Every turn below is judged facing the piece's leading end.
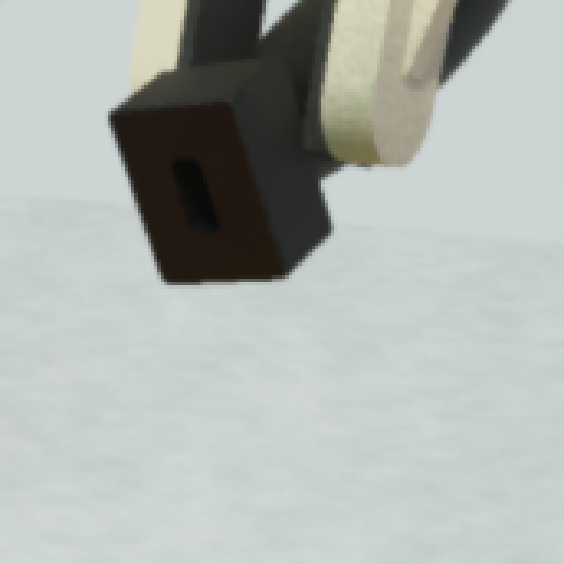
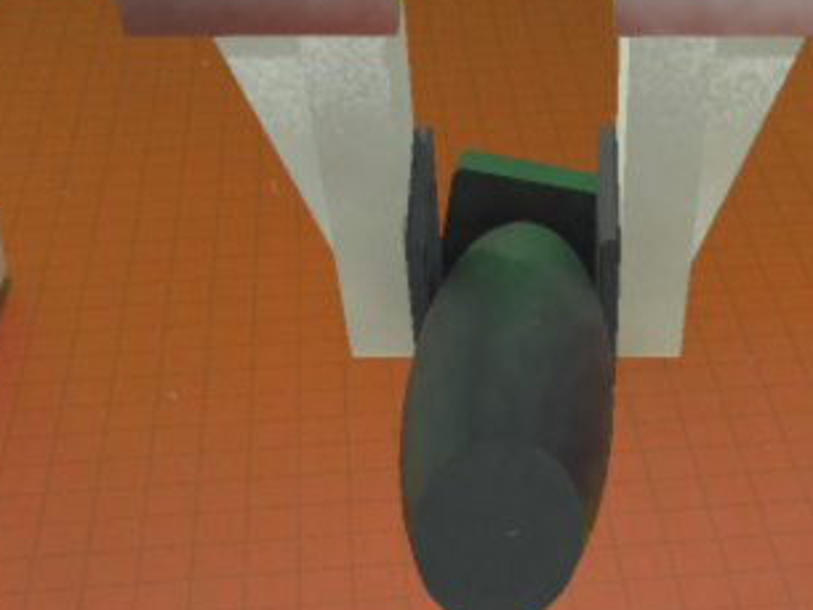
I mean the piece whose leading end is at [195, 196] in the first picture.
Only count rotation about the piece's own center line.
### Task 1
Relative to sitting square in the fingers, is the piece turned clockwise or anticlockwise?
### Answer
anticlockwise
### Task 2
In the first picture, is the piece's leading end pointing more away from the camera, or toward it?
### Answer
toward
